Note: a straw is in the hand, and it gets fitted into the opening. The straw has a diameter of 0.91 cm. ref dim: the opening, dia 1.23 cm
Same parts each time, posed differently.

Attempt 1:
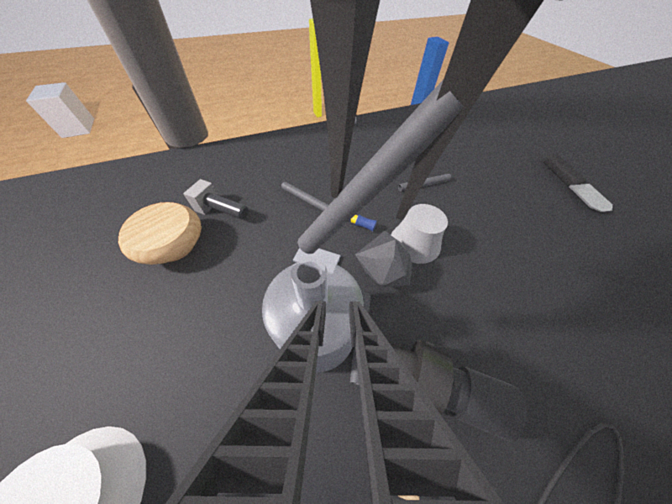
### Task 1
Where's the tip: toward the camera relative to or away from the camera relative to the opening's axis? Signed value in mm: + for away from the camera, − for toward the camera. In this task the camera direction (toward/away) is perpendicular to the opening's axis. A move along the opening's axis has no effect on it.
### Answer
2.6
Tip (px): [307, 244]

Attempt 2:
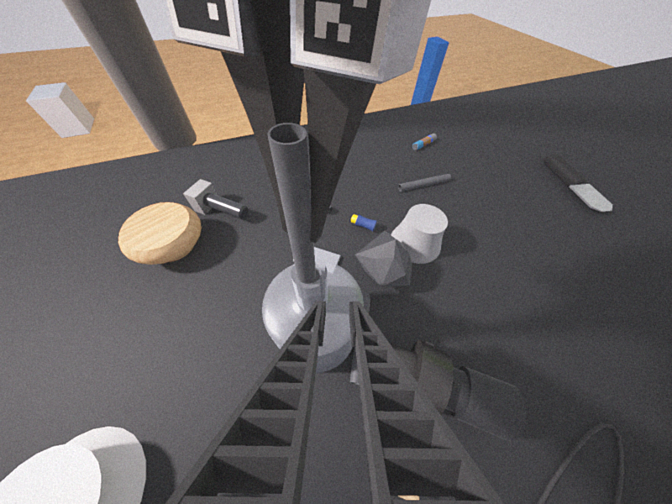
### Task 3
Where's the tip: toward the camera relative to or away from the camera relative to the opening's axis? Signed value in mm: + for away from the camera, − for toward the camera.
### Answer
-1.8
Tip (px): [306, 275]

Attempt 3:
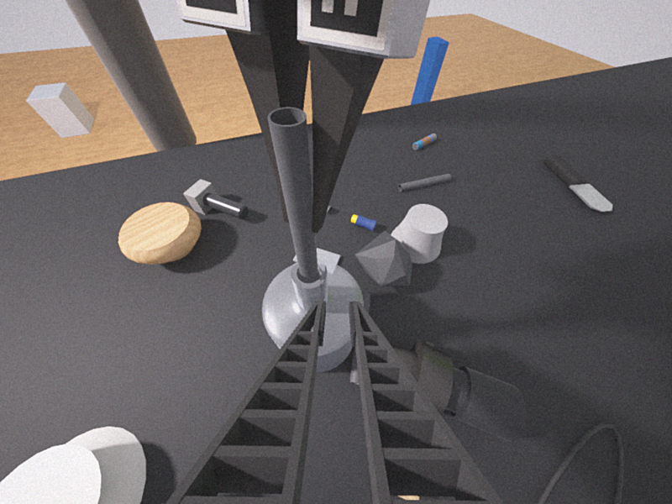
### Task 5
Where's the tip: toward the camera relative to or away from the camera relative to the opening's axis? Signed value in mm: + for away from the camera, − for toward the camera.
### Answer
0.0
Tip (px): [308, 269]

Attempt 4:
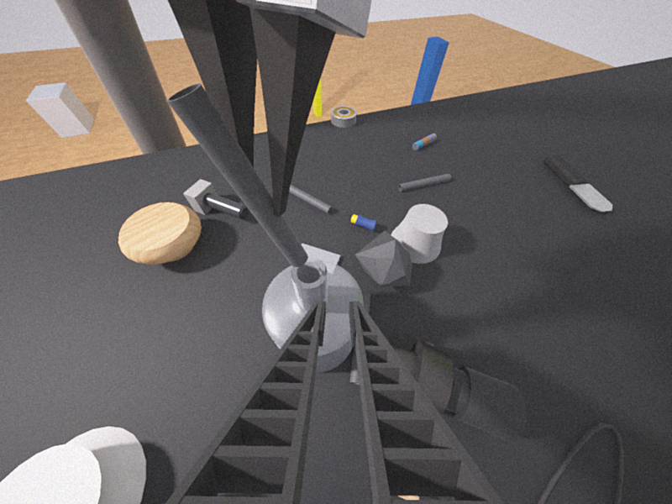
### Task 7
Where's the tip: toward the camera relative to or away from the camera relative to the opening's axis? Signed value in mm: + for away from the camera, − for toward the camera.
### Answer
3.1
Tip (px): [299, 259]

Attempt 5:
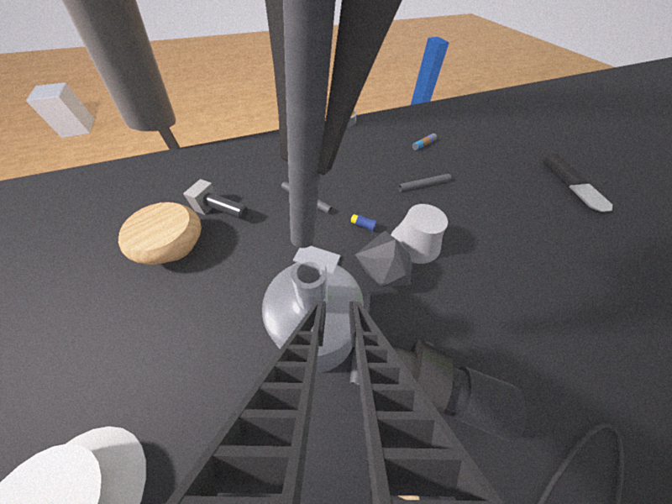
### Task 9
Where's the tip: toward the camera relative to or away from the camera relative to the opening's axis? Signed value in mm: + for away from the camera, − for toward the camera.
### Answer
-1.9
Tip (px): [302, 238]

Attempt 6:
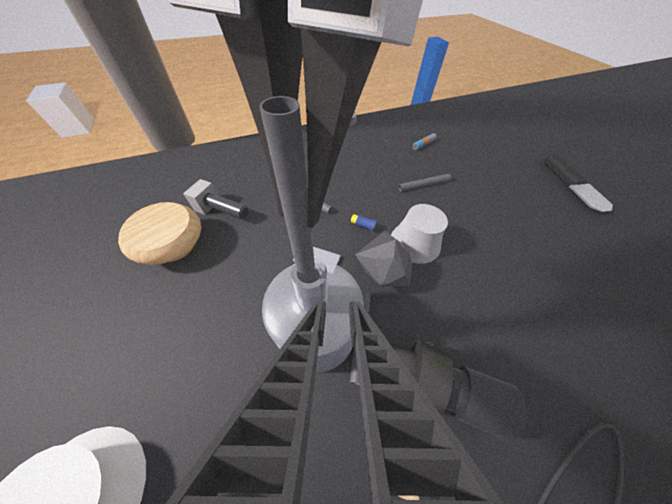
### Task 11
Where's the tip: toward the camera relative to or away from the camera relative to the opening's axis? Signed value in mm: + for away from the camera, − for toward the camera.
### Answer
0.9
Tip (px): [305, 265]

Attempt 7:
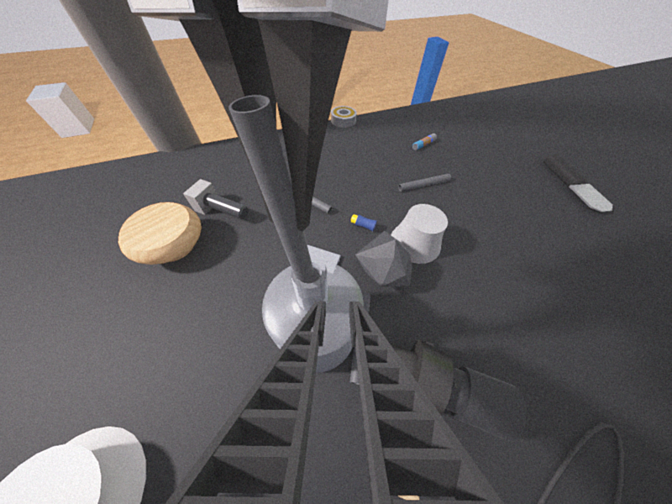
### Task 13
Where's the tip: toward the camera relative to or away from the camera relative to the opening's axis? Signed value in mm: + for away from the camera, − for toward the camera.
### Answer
-3.1
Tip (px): [304, 272]

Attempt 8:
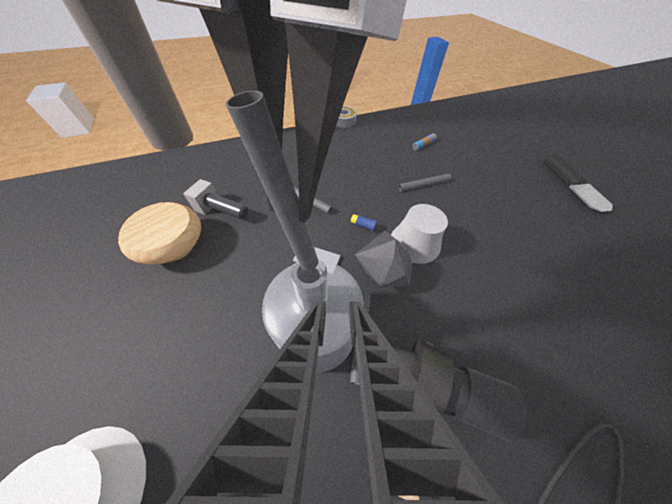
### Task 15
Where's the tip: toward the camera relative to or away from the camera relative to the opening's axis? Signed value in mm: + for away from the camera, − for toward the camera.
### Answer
2.0
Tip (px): [309, 262]
